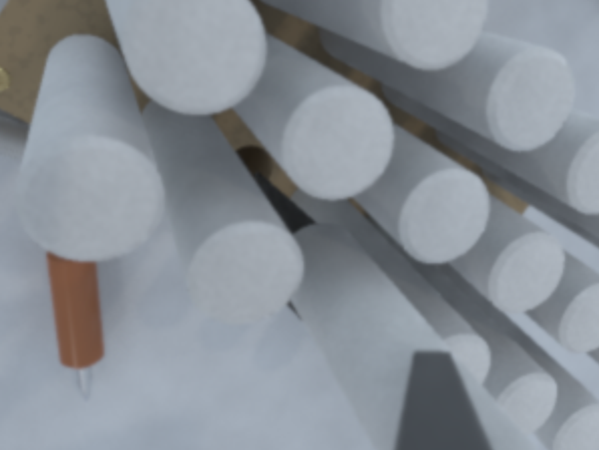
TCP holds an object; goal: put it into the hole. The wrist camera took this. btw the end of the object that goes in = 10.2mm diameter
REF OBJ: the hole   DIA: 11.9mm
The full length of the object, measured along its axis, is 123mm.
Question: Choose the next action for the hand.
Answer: It's lined up and straight, so guide it straight in.
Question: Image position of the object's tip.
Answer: (257, 175)
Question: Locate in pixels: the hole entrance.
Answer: (250, 167)
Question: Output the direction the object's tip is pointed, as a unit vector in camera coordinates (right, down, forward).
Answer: [-0.42, -0.39, 0.82]
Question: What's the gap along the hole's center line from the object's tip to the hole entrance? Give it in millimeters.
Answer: 6.4 mm
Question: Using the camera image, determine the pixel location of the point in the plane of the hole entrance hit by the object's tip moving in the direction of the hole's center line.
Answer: (251, 167)
